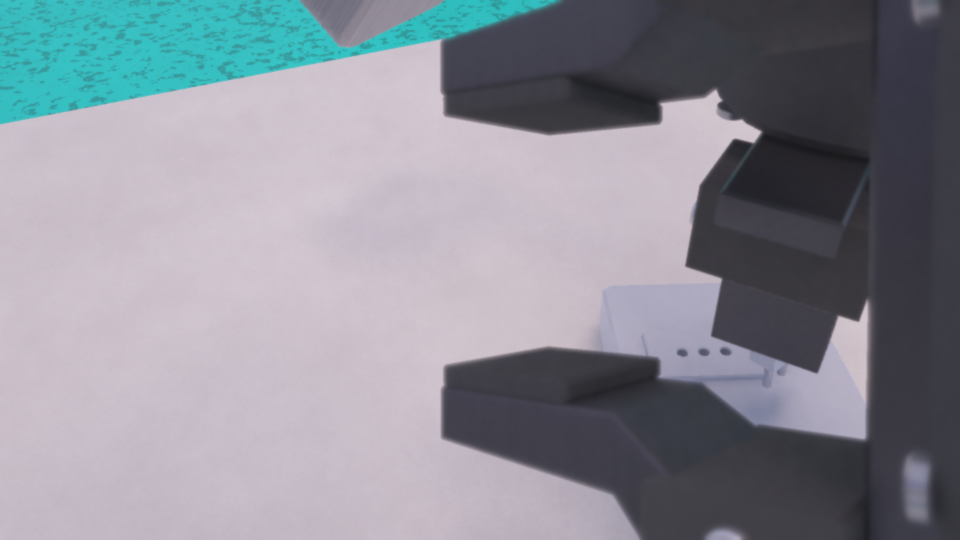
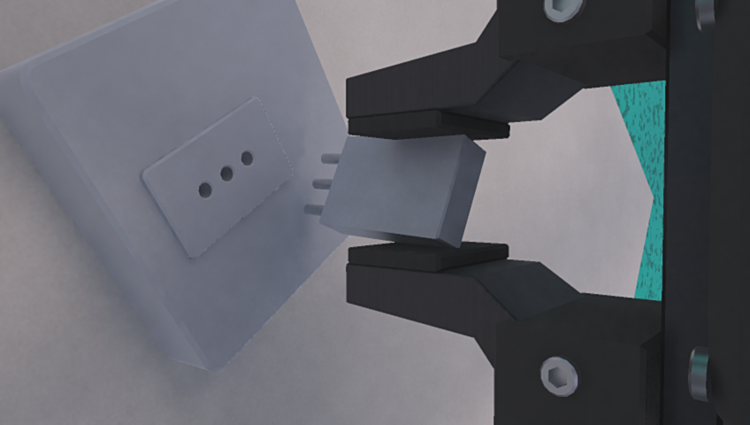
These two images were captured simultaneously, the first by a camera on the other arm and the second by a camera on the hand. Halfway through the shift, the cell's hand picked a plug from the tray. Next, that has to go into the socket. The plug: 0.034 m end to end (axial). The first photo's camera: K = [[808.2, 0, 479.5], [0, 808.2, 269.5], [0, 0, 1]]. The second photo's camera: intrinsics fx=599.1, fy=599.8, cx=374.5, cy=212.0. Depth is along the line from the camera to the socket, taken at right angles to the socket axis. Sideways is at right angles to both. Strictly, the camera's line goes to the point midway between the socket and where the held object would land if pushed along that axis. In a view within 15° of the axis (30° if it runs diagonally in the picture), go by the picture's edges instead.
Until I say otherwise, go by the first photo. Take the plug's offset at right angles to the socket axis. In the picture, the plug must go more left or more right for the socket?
More left

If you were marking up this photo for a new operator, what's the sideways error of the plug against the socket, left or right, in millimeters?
Right, 17.4 mm

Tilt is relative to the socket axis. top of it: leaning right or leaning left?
left

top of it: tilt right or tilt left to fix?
right

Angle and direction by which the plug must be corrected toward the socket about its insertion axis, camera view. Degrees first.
35.9° clockwise

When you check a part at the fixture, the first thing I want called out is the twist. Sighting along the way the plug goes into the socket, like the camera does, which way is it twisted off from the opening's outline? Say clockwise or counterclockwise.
counterclockwise

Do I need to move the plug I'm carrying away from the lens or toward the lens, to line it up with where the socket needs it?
I need to move it away from the lens.

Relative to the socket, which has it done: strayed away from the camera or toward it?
toward

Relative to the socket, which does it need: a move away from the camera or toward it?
away

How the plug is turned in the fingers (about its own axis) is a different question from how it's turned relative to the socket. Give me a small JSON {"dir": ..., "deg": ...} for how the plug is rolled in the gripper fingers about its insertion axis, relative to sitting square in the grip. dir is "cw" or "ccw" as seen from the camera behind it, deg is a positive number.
{"dir": "cw", "deg": 21.5}
